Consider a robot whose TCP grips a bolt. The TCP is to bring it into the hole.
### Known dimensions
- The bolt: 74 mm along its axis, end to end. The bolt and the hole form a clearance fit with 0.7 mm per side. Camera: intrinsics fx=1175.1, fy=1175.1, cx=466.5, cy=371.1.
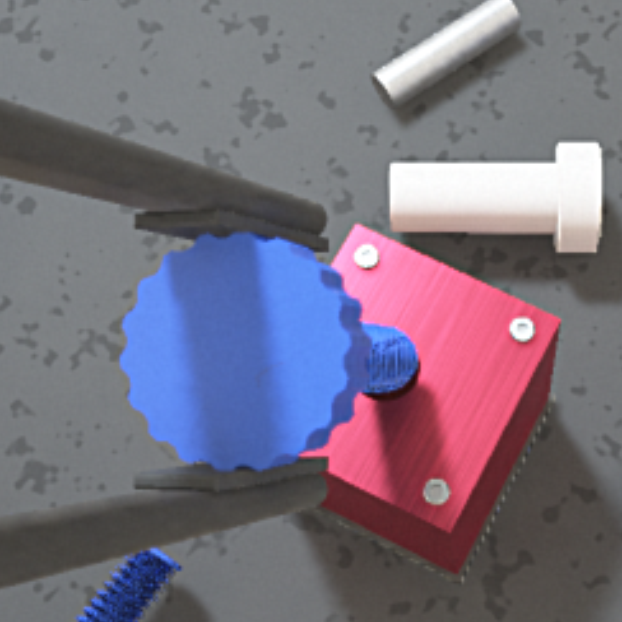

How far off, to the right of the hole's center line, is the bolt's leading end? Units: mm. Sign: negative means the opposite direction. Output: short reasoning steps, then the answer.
Tip at x=386, y=358, hole at x=384, y=367
Gap along the axis ≈ 7.7 mm
Pushed straight in, it lands at x=389, y=372
Its miss has a component of 3.7 px right
Scale that way ≈ 5.36 px/mm
Offset = 3.7 / 5.36 = 0.7 mm
So: 0.7
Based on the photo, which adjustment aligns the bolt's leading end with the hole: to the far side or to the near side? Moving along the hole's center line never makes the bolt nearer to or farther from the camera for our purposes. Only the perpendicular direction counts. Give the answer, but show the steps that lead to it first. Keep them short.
Tip at x=386, y=358, hole at x=384, y=367
Gap along the axis ≈ 7.7 mm
Pushed straight in, it lands at x=389, y=372
Its miss has a component of 5.9 px to the near side
Scale that way ≈ 5.04 px/mm
Offset = 5.9 / 5.04 = 1.2 mm
So: Far side
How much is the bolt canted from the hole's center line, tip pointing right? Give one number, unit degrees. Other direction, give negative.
14
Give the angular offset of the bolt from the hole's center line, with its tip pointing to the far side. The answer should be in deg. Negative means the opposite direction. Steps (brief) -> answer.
Tip at x=386, y=358
50 mm back along its center line: x=298, y=354
If it were straight, that would be at x=356, y=240
The difference has a component of 87.1 px to the near side
At about 6.59 px/mm, that's 87.1 / 6.59 = 13.2 mm
Its tail end leans asin(13.2 / 50) = 15° that way, so its tip points to the far side
So: 15
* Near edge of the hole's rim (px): x=393, y=400
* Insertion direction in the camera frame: [0.02, 0.32, 0.95]
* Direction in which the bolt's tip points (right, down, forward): [0.18, 0.00, 0.98]
